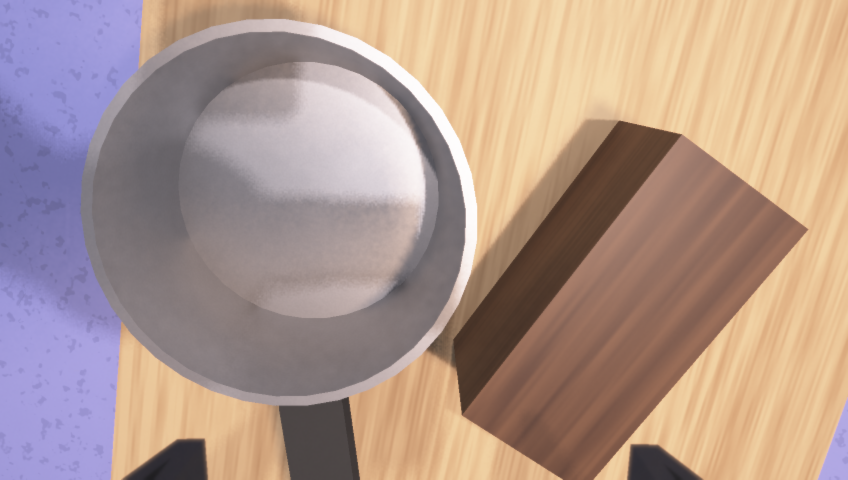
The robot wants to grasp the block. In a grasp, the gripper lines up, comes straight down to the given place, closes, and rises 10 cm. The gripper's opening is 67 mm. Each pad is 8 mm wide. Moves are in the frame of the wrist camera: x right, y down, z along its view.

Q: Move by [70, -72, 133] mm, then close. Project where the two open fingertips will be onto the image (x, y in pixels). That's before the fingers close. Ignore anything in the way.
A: [520, 139] and [705, 141]

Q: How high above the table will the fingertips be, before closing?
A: 18 mm

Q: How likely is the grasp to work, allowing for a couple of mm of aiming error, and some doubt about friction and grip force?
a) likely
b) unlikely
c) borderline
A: b

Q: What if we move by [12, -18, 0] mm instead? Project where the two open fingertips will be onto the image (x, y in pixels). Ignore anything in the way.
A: [281, 349] and [702, 354]

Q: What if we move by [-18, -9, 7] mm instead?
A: [112, 393] and [506, 398]

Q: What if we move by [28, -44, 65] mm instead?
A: [399, 203] and [658, 206]
